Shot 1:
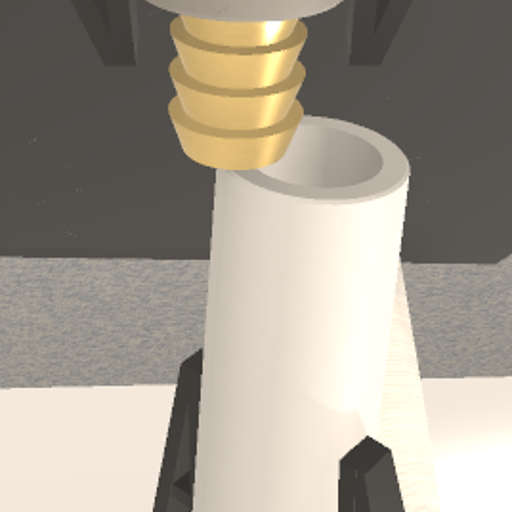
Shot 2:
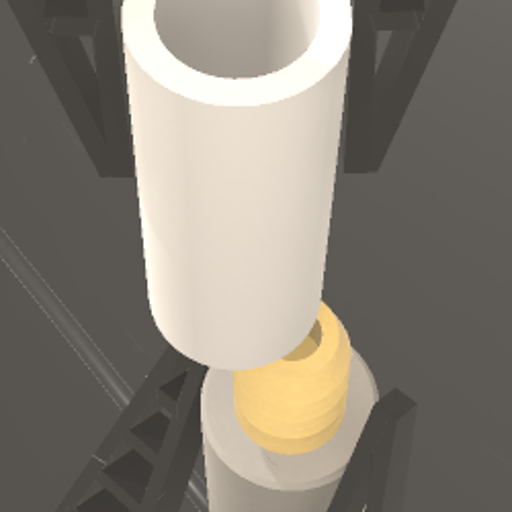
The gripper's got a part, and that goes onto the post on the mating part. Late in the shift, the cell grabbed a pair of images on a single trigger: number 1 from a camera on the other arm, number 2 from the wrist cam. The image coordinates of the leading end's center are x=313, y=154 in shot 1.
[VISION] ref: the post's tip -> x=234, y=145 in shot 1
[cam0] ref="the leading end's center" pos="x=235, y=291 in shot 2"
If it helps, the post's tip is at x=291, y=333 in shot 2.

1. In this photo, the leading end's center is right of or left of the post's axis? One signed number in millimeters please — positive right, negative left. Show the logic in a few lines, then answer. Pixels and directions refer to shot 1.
Leading end at x=313, y=154, post at x=234, y=145
Gap along the axis ≈ 0.4 mm
Pushed straight on, it lands at x=314, y=150
Its miss has a component of 79.6 px right
Scale that way ≈ 11.27 px/mm
Offset = 79.6 / 11.27 = 7.1 mm
Answer: 7.1
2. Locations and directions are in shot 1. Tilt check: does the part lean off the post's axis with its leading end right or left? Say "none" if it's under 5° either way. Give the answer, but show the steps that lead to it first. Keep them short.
Leading end at x=313, y=154
30 mm back along its center line: x=286, y=435
If it were straight, that would be at x=297, y=434
The difference has a component of 11.0 px left
At about 10.37 px/mm, that's 11.0 / 10.37 = 1.1 mm
Its tail end leans asin(1.1 / 30) = 2° that way, so its leading end points right
Answer: none
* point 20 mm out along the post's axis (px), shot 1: x=227, y=338
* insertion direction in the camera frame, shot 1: [0.04, -0.95, -0.32]
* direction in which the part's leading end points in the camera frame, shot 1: [0.07, -0.95, -0.32]
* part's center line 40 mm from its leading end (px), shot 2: x=236, y=41
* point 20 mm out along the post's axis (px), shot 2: x=294, y=222
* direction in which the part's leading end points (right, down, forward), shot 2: [0.00, 0.62, 0.78]
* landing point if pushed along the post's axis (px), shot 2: x=235, y=293
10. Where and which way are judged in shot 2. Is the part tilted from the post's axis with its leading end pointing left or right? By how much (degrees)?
left, 1°
